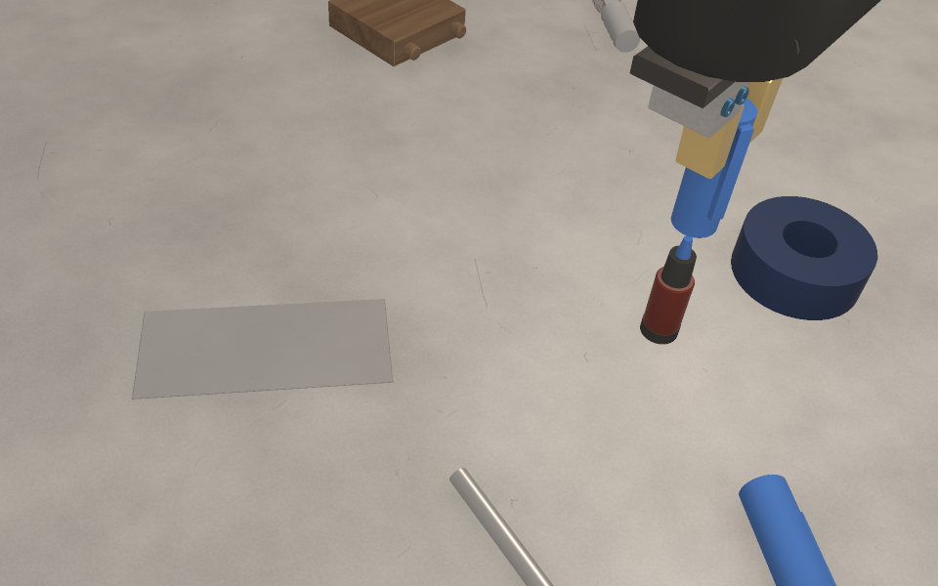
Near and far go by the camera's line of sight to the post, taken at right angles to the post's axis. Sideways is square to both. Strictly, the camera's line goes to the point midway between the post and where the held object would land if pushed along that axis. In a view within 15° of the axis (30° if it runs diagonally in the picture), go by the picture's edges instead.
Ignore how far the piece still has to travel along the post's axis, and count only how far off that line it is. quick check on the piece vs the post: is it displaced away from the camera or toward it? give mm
toward the camera, 2.7 mm
